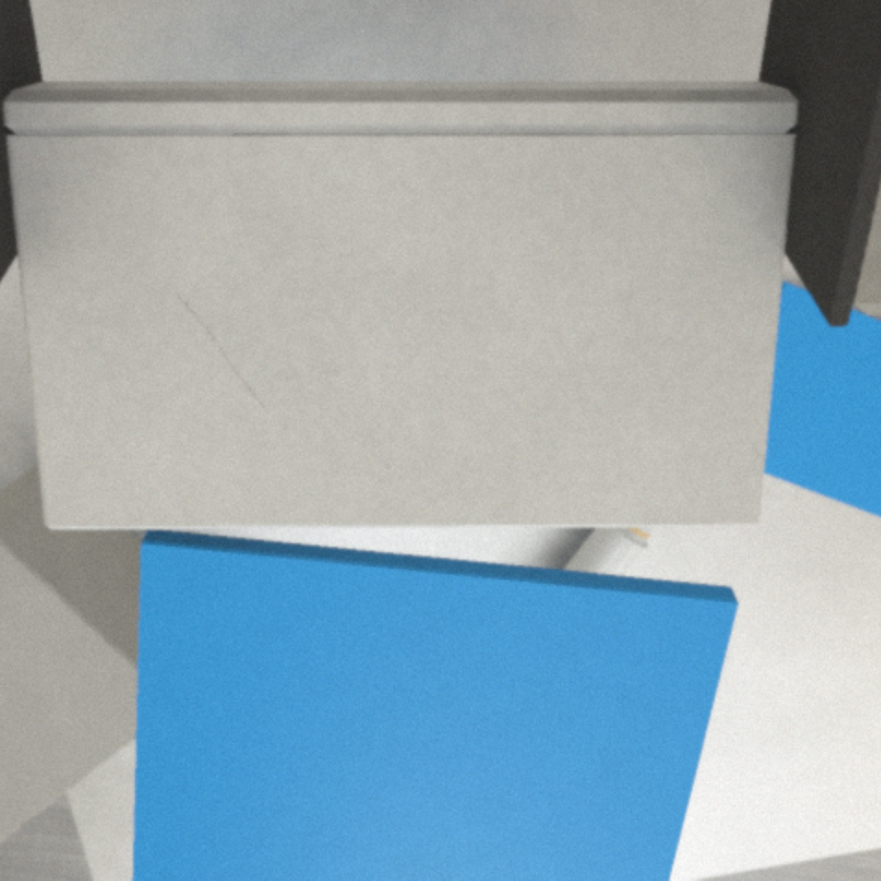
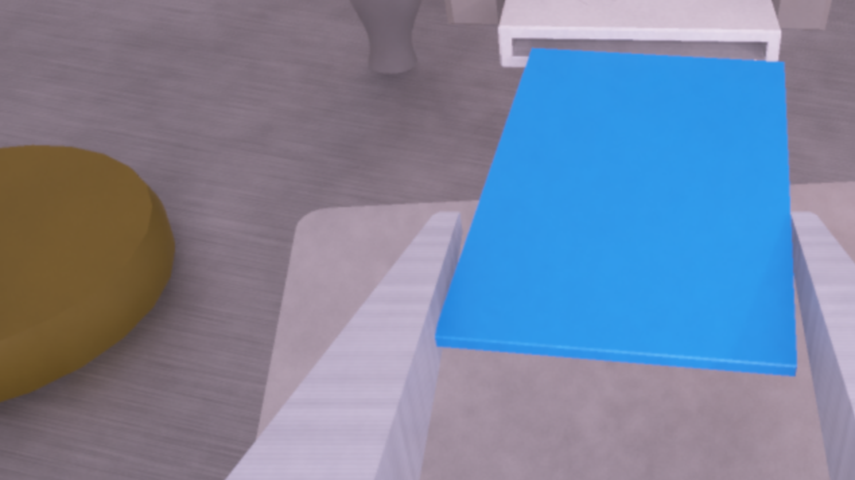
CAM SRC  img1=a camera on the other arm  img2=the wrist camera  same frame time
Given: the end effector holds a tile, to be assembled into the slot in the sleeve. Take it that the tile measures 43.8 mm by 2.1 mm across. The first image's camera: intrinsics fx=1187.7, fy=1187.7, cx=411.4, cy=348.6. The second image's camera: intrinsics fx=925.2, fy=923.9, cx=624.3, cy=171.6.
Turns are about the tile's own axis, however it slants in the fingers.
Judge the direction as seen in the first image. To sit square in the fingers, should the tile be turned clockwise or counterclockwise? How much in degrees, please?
0°
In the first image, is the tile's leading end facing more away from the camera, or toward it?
toward
